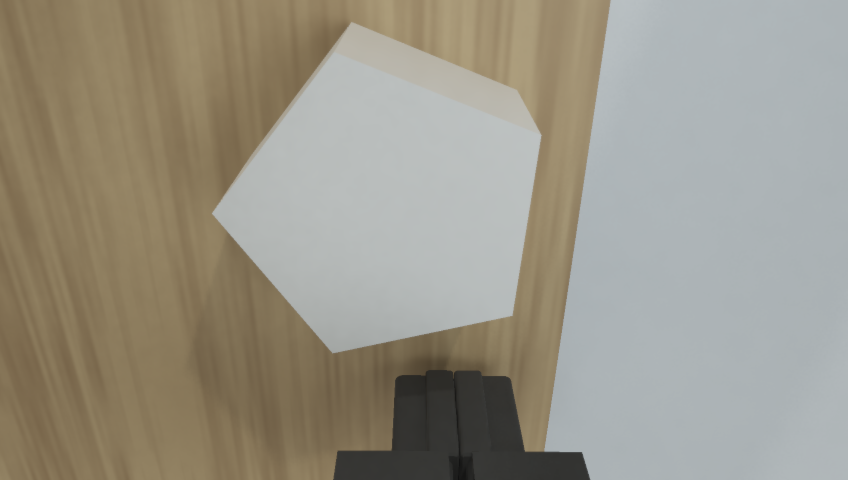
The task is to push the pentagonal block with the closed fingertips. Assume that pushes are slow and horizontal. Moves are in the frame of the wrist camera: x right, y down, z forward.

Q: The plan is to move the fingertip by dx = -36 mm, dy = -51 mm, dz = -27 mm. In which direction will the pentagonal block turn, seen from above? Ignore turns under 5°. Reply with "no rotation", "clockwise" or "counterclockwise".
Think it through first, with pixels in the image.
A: The push goes from [452, 394] to [286, 180].
In the image, it goes mostly up.
The center of mass is at [390, 191]. Projected to the push's height, it's at [391, 176].
The push's line passes left of the center of mass.
Pushing up, left of the center of mass, turns it clockwise.
Answer: clockwise
